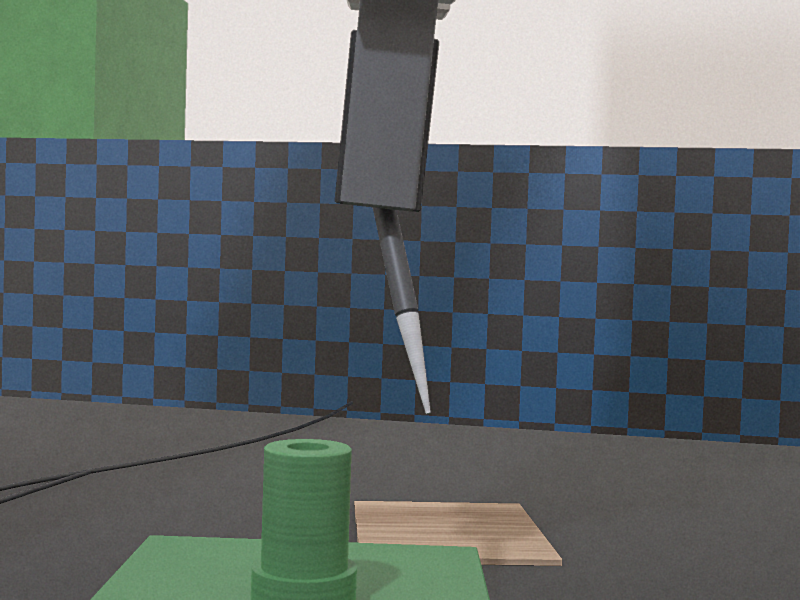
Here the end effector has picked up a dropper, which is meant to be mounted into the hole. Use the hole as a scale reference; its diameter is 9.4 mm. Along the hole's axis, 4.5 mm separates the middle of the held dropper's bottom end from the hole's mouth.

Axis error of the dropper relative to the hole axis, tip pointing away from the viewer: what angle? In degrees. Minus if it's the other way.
-23
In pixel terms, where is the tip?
x=428, y=413
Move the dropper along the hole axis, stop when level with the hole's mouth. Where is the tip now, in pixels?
x=427, y=431
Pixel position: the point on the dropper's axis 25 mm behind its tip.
x=407, y=318
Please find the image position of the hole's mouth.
x=308, y=446
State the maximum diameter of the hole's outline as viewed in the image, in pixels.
43
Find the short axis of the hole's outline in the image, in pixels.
8
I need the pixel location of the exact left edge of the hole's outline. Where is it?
x=286, y=445
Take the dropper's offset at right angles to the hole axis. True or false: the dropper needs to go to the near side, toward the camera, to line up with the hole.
True
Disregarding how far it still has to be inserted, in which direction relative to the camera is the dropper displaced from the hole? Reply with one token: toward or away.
away
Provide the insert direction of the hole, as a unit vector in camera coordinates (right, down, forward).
[-0.03, 1.00, 0.04]
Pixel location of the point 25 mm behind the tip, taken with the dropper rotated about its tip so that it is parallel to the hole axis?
x=431, y=310
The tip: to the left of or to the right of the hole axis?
right
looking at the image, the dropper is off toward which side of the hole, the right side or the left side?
the right side
